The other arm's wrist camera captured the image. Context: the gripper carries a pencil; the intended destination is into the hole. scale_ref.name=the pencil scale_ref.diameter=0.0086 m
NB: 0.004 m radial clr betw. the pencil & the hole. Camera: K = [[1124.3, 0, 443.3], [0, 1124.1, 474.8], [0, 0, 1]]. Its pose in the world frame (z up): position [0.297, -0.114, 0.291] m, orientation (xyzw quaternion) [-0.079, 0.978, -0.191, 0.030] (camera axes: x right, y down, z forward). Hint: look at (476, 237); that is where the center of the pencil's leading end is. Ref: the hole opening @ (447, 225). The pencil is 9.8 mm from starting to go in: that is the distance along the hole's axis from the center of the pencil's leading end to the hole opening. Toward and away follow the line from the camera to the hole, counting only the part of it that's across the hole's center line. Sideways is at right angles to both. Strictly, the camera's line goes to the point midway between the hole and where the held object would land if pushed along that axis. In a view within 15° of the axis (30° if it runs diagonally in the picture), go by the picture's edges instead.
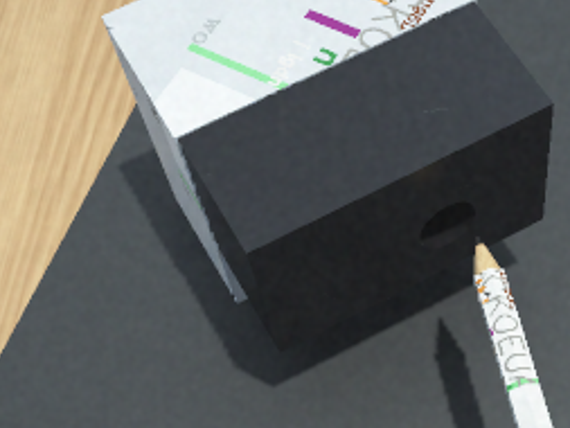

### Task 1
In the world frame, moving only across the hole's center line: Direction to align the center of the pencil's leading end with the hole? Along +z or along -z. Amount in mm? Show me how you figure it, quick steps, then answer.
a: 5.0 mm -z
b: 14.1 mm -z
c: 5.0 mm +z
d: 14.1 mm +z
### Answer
Move right ≈ -4.4 mm, along [-0.73, -0.60, 0.32]
Move farther from the camera ≈ 3.8 mm, along [-0.25, -0.20, -0.95]
z: -4.4 × 0.32 + 3.8 × -0.95 = -5.0 mm
So: a
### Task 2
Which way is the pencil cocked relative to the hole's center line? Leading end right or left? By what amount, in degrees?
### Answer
16° right
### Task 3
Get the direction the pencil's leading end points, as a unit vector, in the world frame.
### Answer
[0.40, -0.92, 0.01]
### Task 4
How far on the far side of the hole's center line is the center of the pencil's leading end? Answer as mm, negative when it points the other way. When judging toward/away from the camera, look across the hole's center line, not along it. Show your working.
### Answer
Leading end at (476, 237), hole at (447, 225)
Gap along the axis ≈ 9.8 mm
Pushed straight in, it lands at (457, 209)
Its miss has a component of 7.7 px closer to the camera
Scale that way ≈ 2.02 px/mm
Offset = 7.7 / 2.02 = 3.8 mm
So: -3.8
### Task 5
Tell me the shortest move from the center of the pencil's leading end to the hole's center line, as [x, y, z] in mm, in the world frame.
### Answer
[2.3, 1.9, -5.0]
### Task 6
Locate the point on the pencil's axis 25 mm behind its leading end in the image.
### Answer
(502, 322)
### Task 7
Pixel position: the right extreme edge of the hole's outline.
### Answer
(473, 206)
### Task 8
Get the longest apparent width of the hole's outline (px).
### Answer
65
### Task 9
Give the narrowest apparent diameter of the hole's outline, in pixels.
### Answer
33
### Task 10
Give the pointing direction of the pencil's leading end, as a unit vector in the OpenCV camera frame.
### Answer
[-0.24, -0.90, 0.36]
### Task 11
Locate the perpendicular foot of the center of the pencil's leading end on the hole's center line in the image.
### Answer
(466, 253)
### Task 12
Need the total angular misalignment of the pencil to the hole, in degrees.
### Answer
16
